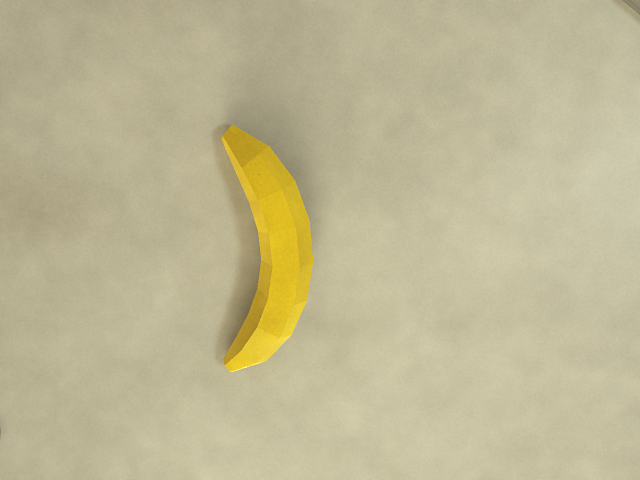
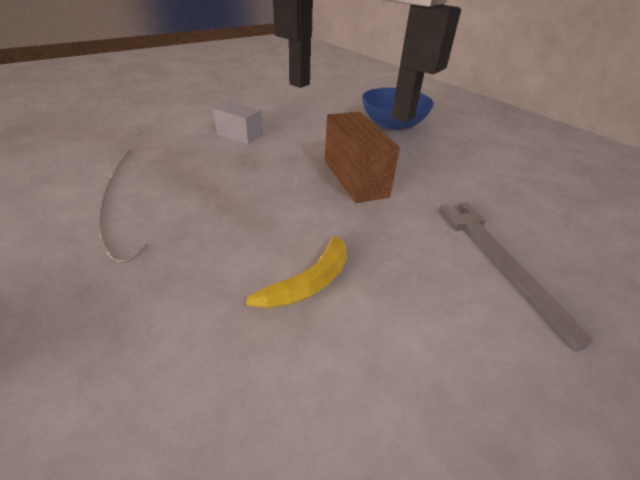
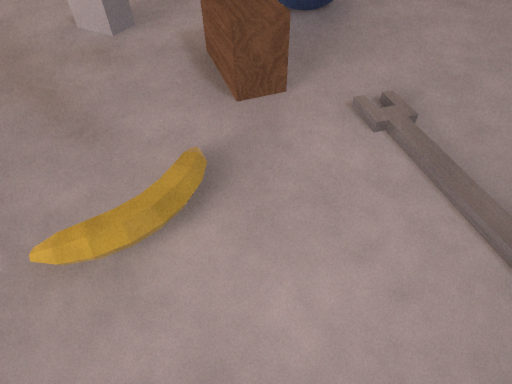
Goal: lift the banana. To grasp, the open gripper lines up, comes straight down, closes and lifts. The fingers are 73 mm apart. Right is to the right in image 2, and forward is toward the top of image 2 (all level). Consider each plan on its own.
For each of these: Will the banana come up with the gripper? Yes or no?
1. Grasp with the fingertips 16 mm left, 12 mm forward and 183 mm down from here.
Yes
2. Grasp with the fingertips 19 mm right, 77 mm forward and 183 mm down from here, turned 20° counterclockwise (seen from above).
No
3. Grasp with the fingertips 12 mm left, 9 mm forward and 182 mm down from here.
Yes
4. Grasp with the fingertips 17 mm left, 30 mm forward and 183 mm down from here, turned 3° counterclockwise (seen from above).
Yes
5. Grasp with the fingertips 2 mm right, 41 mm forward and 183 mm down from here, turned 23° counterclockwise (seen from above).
Yes
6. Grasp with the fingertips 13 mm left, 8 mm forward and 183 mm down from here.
Yes
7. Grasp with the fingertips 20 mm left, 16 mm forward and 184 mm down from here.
Yes
